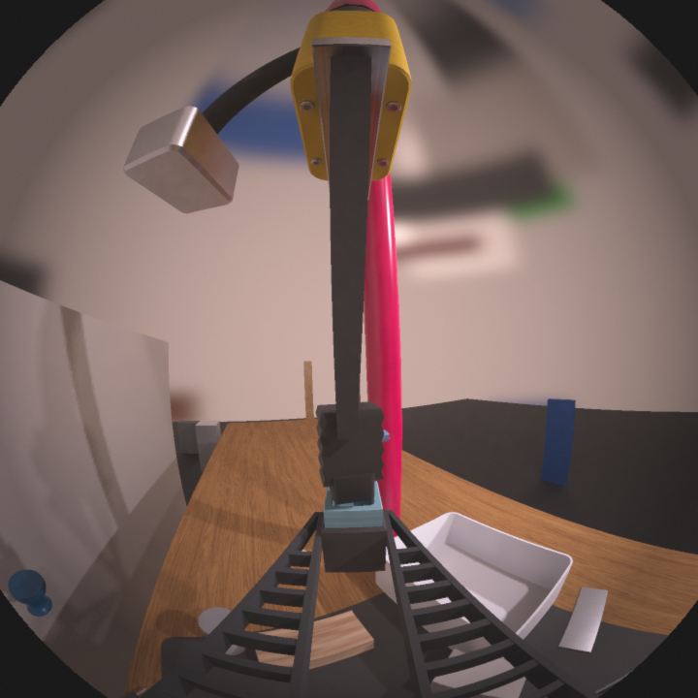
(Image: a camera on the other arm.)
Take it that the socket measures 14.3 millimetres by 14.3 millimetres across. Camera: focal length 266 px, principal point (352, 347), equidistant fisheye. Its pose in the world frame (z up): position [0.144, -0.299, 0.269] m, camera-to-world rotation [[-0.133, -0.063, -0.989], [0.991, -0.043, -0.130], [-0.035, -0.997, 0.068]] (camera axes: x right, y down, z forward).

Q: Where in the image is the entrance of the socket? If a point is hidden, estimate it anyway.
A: (352, 494)

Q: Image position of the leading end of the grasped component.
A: (350, 492)

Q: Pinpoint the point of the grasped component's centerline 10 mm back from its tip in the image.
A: (350, 467)

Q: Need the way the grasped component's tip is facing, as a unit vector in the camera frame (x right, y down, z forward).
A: [0.03, 1.00, 0.02]

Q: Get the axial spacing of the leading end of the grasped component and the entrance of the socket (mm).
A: 3 mm

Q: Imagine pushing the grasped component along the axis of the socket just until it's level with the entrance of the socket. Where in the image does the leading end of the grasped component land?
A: (351, 500)

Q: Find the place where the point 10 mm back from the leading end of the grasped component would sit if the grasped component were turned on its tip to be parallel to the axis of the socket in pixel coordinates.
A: (350, 467)

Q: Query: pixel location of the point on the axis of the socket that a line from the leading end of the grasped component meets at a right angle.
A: (352, 487)

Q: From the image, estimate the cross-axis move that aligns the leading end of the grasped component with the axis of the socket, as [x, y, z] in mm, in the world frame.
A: [-3.5, 0.1, 0.3]

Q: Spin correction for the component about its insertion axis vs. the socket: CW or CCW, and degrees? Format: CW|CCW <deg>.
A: CW 12.2

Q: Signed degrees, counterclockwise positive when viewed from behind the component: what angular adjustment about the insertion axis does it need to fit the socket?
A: -12.2

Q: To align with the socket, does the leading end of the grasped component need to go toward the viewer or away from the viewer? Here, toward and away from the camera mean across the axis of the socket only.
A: Away

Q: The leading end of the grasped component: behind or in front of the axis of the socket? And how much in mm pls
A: In front, 3 mm

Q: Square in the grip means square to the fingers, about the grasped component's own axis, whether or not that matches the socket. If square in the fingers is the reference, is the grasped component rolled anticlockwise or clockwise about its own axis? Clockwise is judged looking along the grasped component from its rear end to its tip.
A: Anticlockwise

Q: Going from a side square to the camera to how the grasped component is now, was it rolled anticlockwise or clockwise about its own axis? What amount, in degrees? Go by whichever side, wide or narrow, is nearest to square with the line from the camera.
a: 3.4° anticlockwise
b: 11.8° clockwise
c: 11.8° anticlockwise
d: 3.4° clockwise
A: c

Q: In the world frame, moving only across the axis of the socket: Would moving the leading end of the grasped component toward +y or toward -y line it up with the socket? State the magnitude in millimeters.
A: 0 mm

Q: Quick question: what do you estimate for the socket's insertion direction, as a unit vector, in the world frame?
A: [-0.09, -0.02, -1.00]
